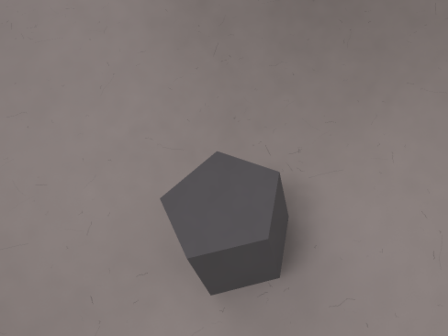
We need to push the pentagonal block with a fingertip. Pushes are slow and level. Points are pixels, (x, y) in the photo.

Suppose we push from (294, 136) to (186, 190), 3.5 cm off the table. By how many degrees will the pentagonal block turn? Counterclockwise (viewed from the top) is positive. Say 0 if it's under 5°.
45
